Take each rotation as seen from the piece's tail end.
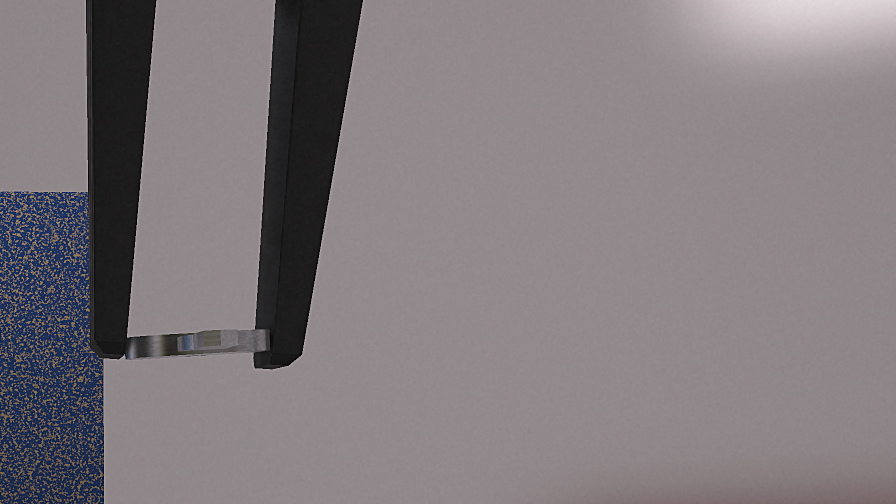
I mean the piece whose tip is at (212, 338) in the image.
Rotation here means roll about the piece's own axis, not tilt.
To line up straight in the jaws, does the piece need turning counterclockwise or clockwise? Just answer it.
counterclockwise

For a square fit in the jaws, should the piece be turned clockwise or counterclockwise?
counterclockwise
